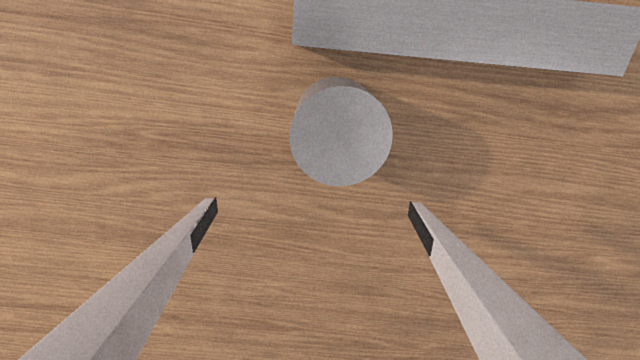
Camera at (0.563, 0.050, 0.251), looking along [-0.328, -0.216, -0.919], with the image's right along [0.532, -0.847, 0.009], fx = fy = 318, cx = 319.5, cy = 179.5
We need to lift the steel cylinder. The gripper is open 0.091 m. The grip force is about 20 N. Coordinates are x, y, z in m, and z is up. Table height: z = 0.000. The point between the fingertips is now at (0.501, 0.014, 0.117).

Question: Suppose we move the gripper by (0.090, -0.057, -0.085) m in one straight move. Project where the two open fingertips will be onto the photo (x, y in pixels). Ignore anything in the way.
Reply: (390, 82) and (525, 85)

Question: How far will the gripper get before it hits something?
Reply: About 0.091 m

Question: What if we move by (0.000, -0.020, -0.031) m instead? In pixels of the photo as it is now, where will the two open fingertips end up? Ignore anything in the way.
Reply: (264, 196) and (421, 198)

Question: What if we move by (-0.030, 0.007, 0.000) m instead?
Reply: (178, 243) and (360, 246)
